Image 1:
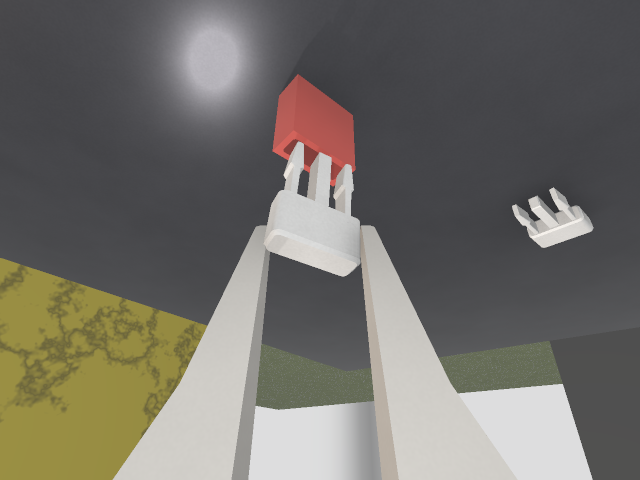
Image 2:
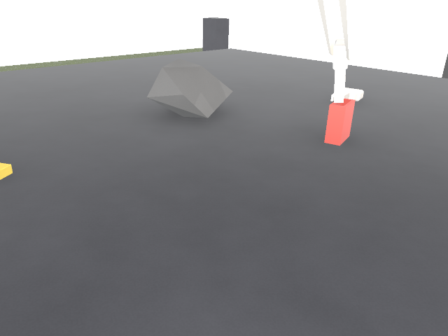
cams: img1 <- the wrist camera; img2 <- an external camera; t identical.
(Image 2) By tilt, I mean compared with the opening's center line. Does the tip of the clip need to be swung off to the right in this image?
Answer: No.
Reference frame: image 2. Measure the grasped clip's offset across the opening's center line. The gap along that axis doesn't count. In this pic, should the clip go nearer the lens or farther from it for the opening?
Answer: Nearer
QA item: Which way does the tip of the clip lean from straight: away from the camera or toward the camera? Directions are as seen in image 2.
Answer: The tip leans 5° away from the camera.
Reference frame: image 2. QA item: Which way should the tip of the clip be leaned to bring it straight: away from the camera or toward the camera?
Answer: The tip should be leaned 5° toward the camera.
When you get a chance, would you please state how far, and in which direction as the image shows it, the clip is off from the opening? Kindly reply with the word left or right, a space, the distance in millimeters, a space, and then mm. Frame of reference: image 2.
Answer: left 3.0 mm
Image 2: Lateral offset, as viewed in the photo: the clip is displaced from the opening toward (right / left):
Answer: Left
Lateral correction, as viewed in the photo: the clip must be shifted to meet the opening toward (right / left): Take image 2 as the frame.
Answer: Right
